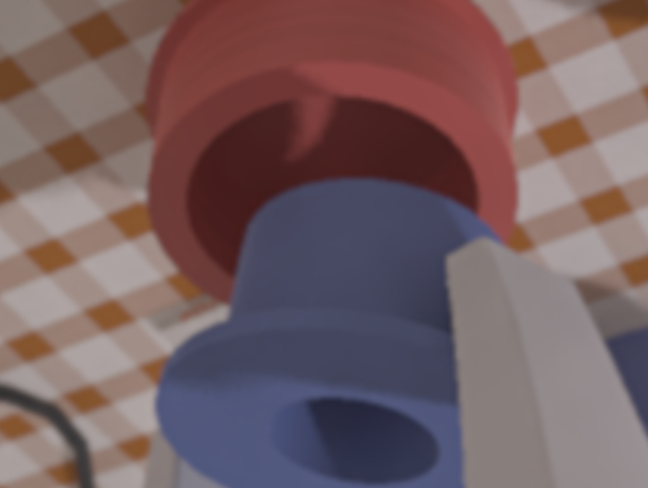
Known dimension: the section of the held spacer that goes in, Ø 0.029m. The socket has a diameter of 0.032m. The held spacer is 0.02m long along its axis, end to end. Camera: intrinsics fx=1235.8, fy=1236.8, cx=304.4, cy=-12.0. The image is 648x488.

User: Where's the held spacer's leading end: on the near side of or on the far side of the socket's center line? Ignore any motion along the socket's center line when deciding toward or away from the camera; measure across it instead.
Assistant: Far side

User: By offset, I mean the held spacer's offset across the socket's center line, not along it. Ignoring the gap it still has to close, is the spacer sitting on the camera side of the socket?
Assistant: No

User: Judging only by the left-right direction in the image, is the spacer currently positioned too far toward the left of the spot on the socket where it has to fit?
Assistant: No

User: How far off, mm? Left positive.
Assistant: -5 mm

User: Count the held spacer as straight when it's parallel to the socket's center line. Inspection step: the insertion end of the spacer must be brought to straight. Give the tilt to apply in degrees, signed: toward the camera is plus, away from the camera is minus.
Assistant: -7°

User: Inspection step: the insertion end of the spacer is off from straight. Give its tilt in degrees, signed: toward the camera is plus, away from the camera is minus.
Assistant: 7°

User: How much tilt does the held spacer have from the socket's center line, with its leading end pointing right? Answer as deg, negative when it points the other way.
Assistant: +8

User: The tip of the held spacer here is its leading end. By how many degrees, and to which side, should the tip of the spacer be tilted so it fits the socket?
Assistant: 8° to the left

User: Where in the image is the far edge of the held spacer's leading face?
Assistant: (379, 338)

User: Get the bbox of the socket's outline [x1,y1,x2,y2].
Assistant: [185, 95, 478, 305]

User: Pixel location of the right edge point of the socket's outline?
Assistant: (479, 204)

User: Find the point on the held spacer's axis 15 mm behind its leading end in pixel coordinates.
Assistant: (360, 391)

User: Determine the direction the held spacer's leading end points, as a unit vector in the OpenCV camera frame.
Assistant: [0.15, -0.67, 0.72]

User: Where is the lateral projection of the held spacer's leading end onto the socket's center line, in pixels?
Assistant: (332, 238)

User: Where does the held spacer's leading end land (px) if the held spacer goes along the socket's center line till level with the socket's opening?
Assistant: (375, 234)
